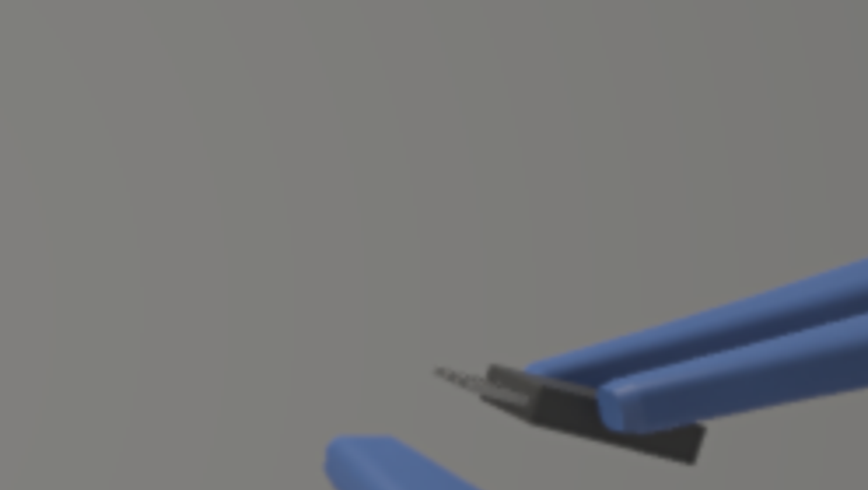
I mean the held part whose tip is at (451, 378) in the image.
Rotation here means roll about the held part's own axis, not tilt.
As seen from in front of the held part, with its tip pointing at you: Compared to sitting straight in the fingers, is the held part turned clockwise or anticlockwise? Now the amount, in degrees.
Clockwise, 5°

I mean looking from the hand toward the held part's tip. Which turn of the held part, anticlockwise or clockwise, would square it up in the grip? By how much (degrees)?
Clockwise, 5°
